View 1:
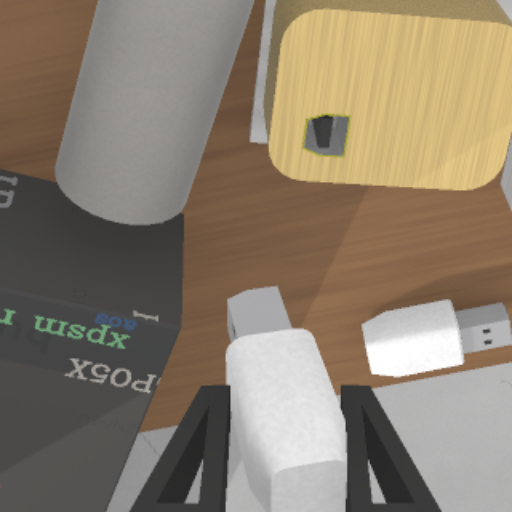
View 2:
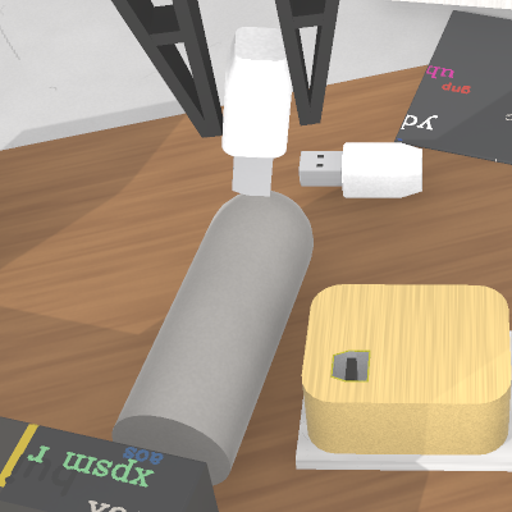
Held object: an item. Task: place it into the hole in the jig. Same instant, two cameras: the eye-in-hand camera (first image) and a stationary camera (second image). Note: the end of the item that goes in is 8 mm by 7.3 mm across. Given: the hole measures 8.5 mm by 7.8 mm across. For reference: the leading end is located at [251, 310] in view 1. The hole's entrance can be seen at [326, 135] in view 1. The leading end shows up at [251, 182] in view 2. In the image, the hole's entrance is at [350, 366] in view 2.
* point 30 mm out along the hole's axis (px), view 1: [345, 219]
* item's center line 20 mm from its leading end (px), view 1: [282, 409]
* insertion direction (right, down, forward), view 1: [-0.08, -0.45, 0.89]
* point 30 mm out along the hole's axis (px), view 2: [343, 270]
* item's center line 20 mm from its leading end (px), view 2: [256, 103]
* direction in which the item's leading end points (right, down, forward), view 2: [-0.15, 0.76, 0.64]
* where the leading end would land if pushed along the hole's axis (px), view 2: [275, 368]
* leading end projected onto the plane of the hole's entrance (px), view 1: [237, 133]
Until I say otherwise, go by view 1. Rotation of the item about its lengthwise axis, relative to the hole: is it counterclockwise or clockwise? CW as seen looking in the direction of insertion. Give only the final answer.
counterclockwise
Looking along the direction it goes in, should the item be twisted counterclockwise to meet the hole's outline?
No.
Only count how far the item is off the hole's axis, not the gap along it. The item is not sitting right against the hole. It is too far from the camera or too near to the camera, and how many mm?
Too near to the camera, by 3.4 mm.
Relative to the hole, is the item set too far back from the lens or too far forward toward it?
Too far forward toward the lens, 3.4 mm.
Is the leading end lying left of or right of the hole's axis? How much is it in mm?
16.5 mm left
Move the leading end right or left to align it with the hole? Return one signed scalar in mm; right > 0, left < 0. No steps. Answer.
16.5
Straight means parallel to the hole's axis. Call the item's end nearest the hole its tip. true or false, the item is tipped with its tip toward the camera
true
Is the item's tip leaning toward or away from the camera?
It's leaning toward the camera.
